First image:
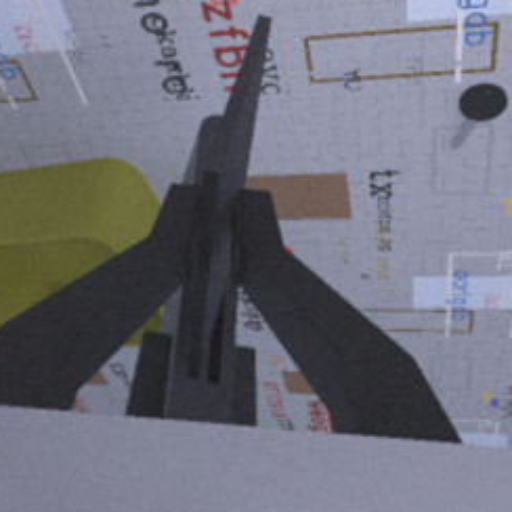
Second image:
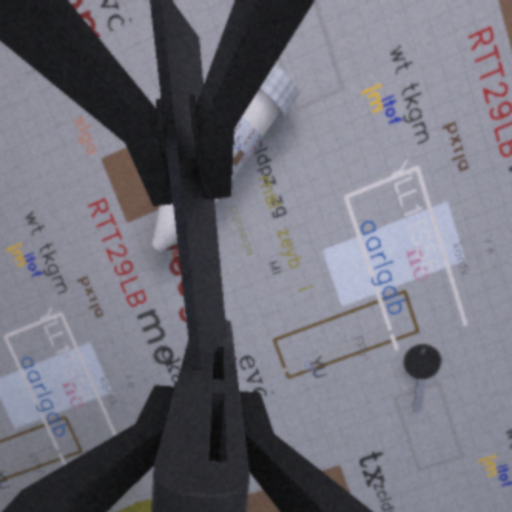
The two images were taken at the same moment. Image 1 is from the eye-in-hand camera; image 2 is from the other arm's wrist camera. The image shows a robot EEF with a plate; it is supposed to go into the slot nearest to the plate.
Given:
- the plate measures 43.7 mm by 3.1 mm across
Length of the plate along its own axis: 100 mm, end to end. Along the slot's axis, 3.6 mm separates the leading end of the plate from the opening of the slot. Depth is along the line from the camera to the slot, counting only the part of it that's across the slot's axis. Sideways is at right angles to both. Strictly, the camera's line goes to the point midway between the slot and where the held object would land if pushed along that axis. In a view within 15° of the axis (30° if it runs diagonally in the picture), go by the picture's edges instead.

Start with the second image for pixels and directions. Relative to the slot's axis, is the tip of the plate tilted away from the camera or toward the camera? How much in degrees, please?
0°
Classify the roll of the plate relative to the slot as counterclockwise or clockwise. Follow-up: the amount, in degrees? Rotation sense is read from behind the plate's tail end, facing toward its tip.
Clockwise, 11°
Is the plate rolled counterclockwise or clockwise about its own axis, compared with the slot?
Clockwise
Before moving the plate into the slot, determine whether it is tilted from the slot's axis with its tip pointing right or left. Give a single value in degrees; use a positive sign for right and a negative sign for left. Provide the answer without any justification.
10
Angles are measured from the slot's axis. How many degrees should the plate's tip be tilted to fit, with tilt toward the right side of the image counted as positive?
-10°
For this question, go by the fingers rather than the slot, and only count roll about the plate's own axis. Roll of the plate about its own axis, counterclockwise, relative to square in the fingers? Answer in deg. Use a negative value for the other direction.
-11
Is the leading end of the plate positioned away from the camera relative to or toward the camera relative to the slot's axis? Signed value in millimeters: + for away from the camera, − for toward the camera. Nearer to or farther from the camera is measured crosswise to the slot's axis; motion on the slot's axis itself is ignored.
-1.6
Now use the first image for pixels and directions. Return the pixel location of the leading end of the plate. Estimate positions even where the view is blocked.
[212, 312]
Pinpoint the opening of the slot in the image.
[218, 314]
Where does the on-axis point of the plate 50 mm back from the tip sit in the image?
[223, 223]
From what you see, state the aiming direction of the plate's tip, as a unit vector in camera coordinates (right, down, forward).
[-0.07, 0.60, 0.80]
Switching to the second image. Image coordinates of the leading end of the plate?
[211, 351]
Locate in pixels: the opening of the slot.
[218, 360]
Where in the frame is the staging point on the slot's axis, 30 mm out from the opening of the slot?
[225, 272]
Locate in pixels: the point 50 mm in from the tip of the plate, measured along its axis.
[195, 196]
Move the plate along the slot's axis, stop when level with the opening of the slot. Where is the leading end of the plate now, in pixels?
[210, 361]
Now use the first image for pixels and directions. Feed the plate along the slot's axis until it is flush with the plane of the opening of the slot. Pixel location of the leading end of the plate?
[209, 317]
